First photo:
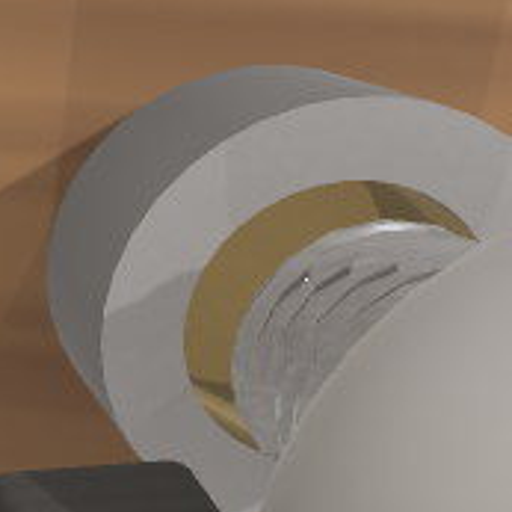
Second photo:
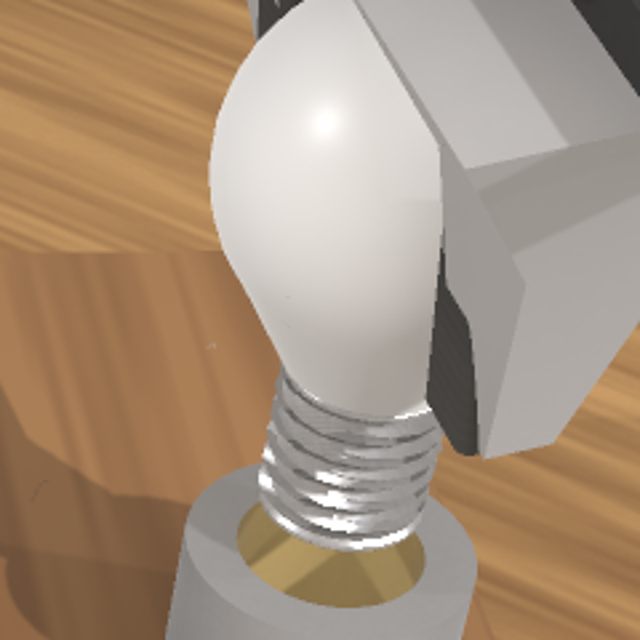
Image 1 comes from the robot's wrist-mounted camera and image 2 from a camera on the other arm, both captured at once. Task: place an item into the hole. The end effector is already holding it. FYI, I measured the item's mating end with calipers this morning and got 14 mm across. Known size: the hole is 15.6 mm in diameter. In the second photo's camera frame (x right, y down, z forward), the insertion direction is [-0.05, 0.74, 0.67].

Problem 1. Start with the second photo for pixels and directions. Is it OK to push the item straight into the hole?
Yes. It's lined up and straight, so push it straight in.
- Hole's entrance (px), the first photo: [337, 326]
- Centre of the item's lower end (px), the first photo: [369, 352]
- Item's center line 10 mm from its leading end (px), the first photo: [463, 418]
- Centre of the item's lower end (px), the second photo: [339, 502]
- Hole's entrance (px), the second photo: [330, 547]
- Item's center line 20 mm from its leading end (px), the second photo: [384, 300]
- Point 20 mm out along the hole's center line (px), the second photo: [373, 349]
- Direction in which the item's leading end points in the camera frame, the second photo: [-0.05, 0.74, 0.67]
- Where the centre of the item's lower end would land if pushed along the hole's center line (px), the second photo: [329, 546]
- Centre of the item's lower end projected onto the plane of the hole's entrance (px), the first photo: [334, 327]
